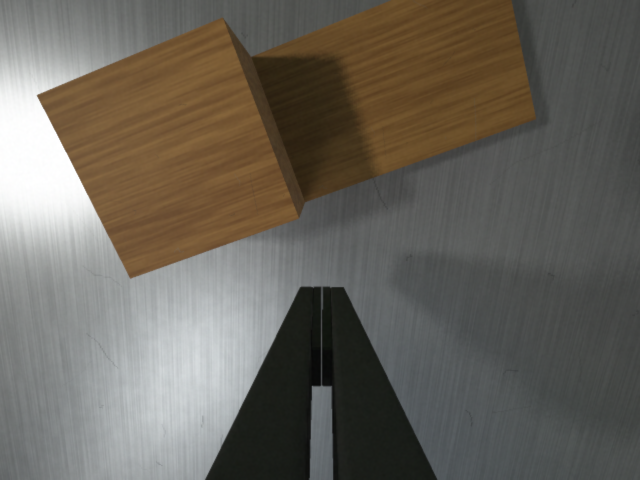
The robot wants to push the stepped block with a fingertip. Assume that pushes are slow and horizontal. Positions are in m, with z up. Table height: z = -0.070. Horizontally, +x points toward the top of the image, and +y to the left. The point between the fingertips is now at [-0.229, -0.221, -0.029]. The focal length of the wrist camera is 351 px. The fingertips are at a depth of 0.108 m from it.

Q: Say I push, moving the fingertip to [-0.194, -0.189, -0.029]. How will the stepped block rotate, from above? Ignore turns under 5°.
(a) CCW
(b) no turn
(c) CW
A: c

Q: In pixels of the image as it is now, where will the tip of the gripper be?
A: [211, 190]

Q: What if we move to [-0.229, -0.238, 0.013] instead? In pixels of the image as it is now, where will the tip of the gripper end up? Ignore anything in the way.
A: [410, 393]

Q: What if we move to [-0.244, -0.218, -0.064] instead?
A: [315, 303]

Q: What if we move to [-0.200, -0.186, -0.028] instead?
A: [202, 212]

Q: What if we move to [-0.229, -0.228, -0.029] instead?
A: [345, 304]

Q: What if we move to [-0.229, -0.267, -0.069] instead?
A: [432, 265]

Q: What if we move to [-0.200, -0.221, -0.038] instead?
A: [322, 208]

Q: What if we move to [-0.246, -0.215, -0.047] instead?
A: [306, 328]
